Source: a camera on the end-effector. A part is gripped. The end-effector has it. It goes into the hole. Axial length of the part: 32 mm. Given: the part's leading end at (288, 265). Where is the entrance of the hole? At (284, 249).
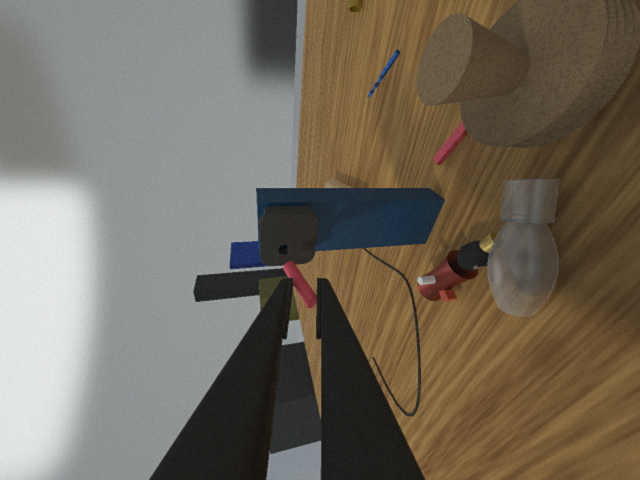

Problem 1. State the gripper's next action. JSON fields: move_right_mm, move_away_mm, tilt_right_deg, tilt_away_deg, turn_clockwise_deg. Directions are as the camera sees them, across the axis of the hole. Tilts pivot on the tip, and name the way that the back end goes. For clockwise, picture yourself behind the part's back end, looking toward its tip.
{"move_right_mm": -0.6, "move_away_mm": -4.6, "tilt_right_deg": -16, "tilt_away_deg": -2, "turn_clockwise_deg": -15}
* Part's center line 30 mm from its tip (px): (311, 300)
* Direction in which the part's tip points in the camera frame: [-0.49, -0.54, 0.69]
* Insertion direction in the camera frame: [-0.24, -0.58, 0.78]
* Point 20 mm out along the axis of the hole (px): (289, 271)
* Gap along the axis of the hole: 10 mm
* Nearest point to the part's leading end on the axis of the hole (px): (286, 260)
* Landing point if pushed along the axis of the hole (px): (286, 254)
